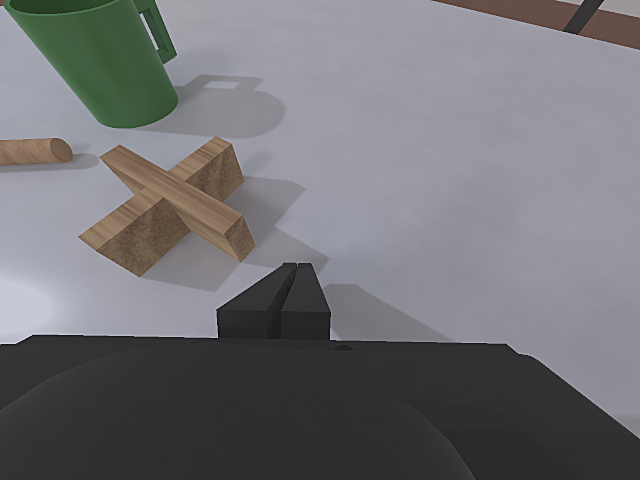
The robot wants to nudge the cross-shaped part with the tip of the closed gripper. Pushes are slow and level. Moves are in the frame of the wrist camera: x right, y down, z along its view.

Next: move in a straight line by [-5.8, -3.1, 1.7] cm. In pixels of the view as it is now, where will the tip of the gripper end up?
[208, 223]

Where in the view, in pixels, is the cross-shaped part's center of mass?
[179, 202]

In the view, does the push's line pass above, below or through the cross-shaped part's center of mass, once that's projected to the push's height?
Through it

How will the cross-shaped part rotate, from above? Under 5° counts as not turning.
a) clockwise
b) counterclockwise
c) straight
c

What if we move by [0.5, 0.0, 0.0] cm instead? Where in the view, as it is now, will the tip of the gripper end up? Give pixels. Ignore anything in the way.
[306, 276]

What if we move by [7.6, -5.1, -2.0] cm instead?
[452, 175]

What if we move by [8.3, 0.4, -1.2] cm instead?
[458, 287]
